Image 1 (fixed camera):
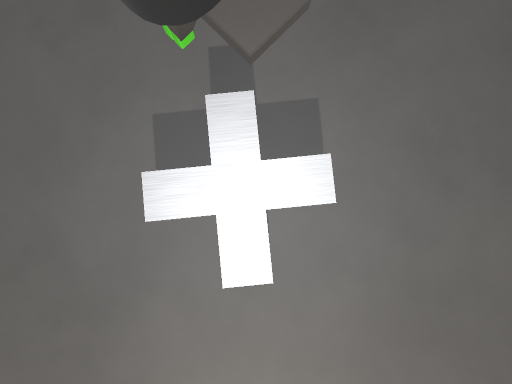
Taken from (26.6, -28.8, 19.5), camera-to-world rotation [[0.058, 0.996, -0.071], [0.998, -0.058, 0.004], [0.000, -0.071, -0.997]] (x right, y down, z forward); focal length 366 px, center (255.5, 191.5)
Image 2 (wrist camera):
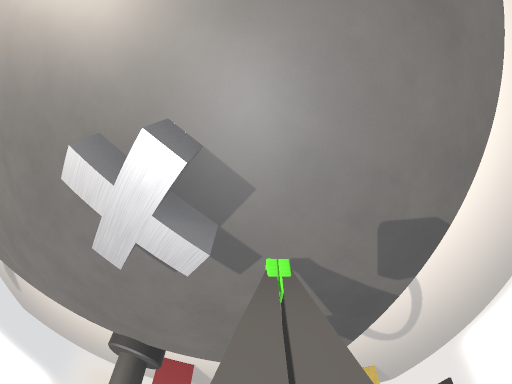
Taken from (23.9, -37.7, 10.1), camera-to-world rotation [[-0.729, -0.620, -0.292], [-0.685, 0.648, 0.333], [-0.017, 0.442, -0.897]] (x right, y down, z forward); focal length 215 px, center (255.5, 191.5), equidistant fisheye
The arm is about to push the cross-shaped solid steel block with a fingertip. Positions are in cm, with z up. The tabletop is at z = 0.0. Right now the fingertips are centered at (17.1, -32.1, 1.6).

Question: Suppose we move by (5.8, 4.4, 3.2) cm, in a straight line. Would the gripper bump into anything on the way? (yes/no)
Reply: no

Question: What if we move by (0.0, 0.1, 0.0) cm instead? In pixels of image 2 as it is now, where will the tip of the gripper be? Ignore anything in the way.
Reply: (275, 265)

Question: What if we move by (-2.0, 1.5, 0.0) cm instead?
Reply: (281, 290)
